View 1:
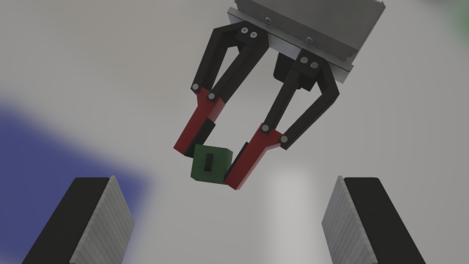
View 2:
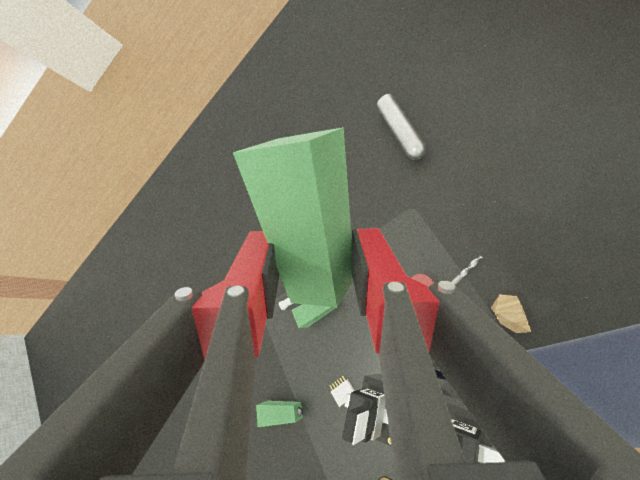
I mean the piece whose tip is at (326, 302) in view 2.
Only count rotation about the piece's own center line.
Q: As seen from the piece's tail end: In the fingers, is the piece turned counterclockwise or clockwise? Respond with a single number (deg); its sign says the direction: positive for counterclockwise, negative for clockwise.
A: -26
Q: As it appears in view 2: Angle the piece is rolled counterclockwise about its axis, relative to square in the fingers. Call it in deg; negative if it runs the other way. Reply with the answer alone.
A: -26
